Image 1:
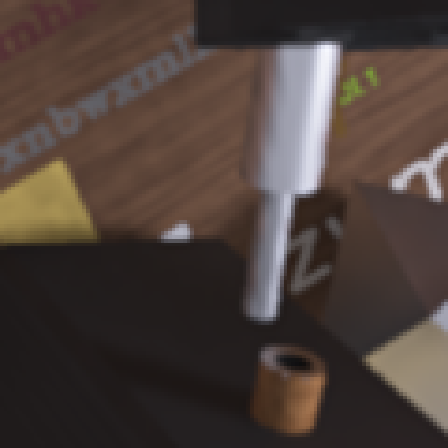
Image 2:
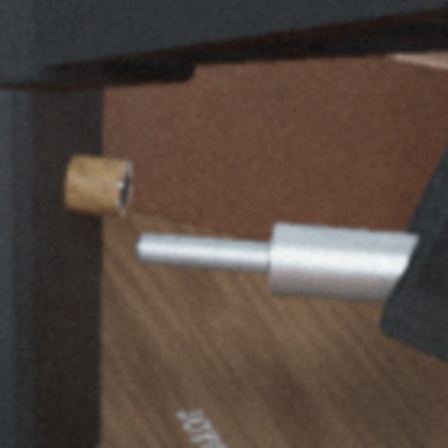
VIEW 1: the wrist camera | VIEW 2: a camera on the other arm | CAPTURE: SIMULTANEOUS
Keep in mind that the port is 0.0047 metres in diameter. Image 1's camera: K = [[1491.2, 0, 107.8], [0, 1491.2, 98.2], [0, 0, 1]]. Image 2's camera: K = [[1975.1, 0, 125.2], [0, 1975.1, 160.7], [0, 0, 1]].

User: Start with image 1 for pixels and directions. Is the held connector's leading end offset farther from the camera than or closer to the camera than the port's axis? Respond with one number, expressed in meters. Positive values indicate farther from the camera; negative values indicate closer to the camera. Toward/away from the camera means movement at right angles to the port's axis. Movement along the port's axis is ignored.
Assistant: +0.0068
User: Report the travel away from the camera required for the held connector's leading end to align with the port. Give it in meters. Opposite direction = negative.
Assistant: -0.0068
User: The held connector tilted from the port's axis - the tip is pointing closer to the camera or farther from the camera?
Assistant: Farther
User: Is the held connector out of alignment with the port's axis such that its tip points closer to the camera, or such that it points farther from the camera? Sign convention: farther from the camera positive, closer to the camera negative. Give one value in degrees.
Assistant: +3
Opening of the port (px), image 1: (293, 362)
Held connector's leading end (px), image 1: (257, 315)
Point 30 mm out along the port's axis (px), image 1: (344, 119)
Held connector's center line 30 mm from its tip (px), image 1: (293, 81)
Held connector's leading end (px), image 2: (138, 248)
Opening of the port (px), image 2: (125, 189)
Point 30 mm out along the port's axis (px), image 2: (354, 217)
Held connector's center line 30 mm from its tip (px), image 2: (366, 267)
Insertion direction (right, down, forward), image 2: [-0.97, -0.11, 0.21]
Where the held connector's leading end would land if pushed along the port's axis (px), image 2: (124, 246)
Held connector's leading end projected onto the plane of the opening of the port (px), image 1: (255, 329)
